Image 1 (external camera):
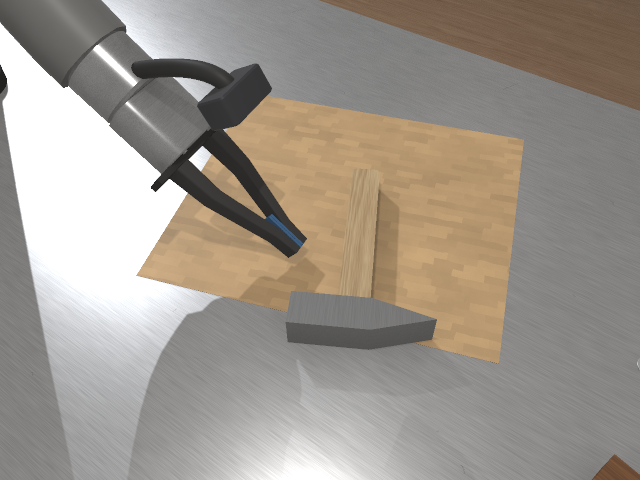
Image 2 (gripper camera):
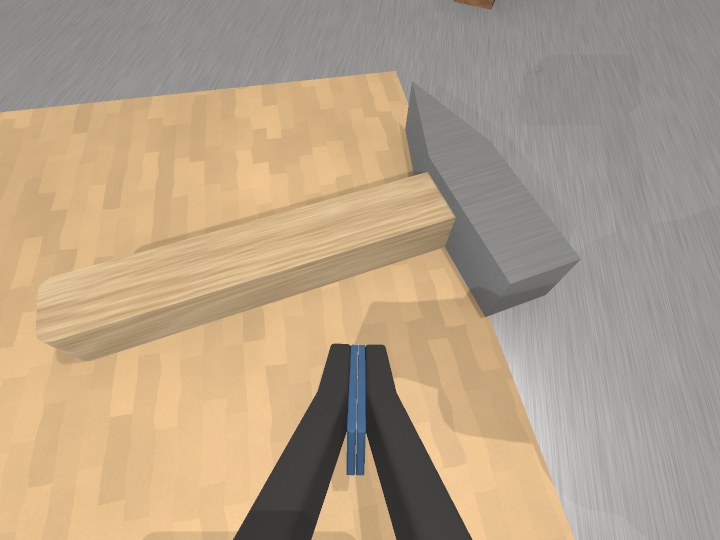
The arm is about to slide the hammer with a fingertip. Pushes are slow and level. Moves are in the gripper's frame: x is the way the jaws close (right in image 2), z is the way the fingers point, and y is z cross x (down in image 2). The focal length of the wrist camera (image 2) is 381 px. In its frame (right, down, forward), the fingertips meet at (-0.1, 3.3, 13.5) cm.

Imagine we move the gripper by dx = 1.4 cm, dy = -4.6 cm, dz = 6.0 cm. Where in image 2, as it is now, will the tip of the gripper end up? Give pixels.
(392, 200)

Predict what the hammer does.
It slides, and turns clockwise by about 30° (seen from above).
